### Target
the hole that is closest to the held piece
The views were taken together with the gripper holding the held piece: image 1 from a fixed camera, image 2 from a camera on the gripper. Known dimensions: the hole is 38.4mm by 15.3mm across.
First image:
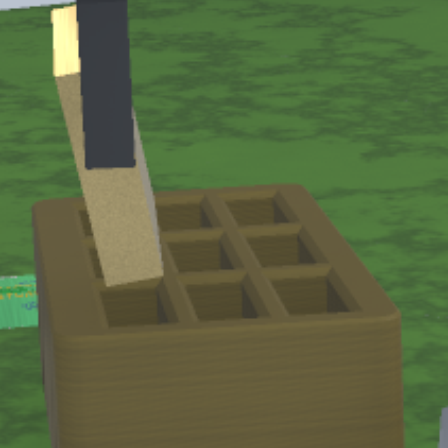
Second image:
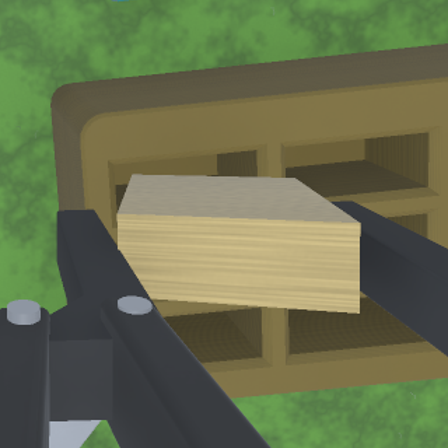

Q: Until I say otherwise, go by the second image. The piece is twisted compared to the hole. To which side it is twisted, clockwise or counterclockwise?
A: Clockwise
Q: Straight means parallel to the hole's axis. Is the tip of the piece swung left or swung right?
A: It's swung right.
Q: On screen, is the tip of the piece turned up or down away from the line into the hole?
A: down
